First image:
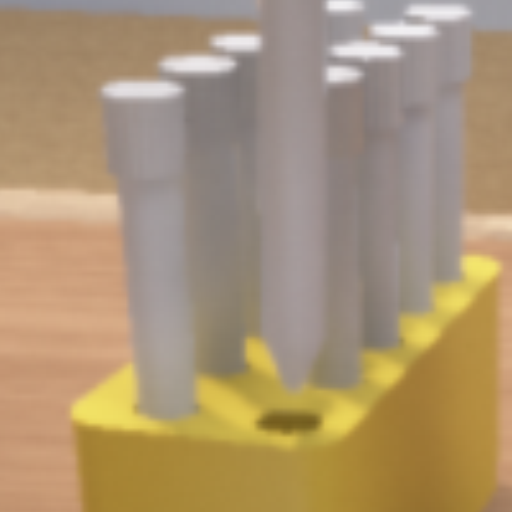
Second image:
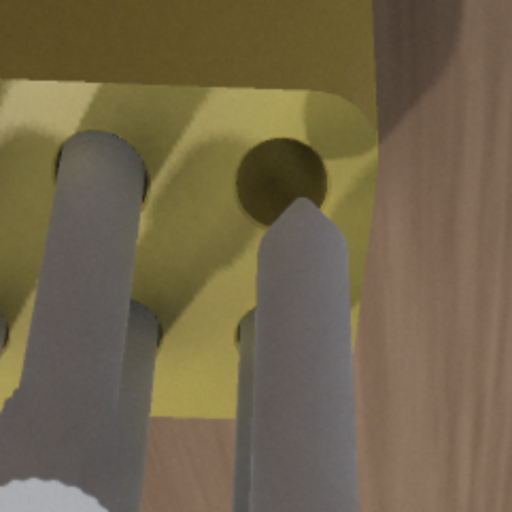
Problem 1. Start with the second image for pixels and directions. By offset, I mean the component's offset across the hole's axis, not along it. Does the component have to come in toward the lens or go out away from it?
out

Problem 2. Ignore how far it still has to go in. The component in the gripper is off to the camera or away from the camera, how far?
To the camera, 2 mm.

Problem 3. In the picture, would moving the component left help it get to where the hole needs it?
Yes

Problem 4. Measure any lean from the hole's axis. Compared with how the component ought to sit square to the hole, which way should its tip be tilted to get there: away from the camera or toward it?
Toward it

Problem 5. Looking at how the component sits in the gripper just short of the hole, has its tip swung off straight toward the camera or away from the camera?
Its tip has swung 3° away from the camera.

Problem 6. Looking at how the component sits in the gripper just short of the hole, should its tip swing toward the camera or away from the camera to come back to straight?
Its tip should swing 3° toward the camera.
